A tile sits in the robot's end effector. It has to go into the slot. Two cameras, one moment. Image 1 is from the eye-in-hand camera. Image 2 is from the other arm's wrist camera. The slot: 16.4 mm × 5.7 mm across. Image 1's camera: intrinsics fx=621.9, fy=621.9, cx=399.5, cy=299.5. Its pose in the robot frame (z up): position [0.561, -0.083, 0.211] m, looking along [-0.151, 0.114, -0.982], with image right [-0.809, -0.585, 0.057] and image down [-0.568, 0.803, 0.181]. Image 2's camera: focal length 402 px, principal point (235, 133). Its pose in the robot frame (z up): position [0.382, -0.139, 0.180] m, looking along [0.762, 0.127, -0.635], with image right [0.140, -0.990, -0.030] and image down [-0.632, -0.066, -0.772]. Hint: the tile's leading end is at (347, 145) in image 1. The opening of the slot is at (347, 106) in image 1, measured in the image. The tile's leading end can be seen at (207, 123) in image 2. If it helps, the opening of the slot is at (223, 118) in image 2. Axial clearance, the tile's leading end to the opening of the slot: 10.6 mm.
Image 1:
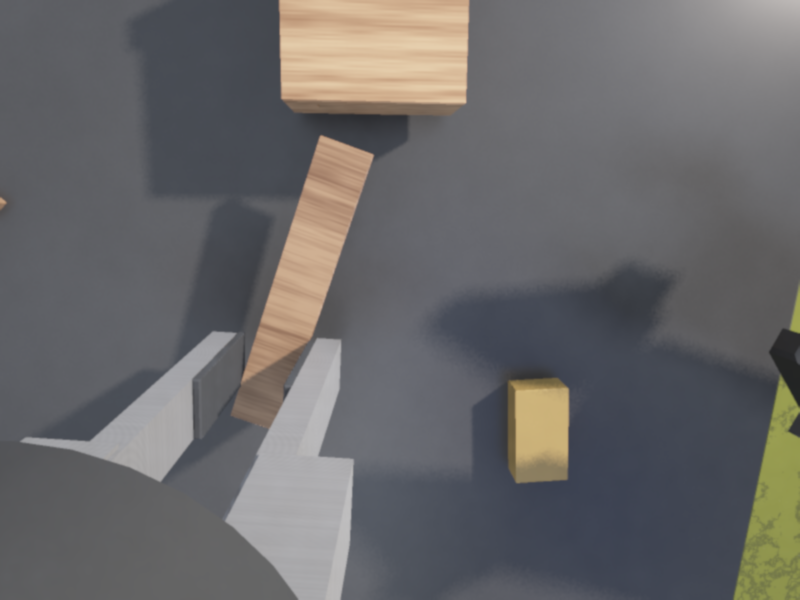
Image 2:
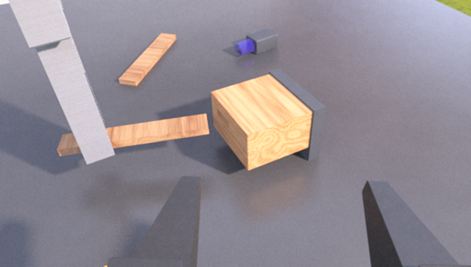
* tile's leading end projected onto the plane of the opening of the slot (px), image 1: (347, 106)
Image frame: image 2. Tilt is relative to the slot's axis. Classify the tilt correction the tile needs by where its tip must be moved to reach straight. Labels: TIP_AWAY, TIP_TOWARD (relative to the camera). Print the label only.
TIP_AWAY
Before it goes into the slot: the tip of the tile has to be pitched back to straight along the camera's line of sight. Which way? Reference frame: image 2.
Away from the lens
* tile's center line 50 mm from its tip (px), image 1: (293, 307)
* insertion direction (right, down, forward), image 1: [0.01, -0.98, -0.18]
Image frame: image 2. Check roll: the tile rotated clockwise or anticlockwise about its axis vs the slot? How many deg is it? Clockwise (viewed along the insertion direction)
anticlockwise, 4.5 deg
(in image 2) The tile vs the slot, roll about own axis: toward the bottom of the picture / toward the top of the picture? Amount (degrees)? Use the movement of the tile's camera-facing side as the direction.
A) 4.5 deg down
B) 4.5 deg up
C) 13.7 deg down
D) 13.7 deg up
B
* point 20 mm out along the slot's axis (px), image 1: (347, 179)
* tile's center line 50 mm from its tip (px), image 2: (125, 135)
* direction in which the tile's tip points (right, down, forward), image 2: [0.99, -0.15, 0.06]
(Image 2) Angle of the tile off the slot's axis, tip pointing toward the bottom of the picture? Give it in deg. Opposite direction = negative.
+9.9
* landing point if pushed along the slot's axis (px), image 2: (223, 118)
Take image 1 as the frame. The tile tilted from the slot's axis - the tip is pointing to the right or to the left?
right
